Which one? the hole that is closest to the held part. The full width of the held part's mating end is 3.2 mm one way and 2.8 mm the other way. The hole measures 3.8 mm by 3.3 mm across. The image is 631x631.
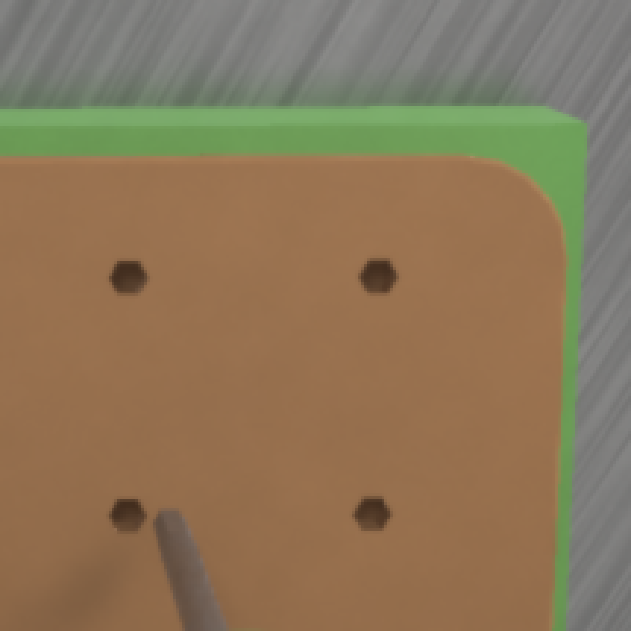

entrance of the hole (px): (127, 515)
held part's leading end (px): (169, 522)
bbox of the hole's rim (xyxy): [108, 499, 146, 532]
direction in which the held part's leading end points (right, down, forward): [0.00, -0.15, 0.99]
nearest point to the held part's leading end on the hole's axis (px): (130, 528)
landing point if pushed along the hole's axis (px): (165, 510)
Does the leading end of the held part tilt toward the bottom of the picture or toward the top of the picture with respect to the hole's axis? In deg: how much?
0°
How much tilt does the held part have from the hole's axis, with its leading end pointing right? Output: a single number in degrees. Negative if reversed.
0
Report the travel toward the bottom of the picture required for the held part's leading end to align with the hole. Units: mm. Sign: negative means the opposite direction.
1
